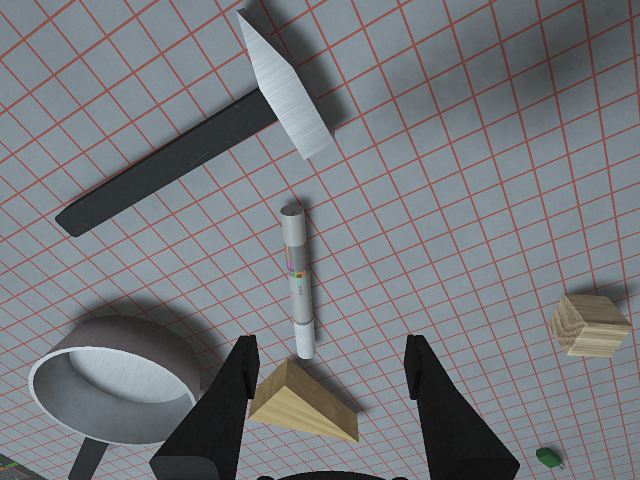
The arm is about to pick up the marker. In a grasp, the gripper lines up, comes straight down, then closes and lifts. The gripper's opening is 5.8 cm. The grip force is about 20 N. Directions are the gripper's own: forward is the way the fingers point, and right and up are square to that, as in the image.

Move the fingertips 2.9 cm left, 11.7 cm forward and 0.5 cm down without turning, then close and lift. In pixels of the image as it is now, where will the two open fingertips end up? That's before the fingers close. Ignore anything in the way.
(241, 214) and (330, 213)

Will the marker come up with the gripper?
No.
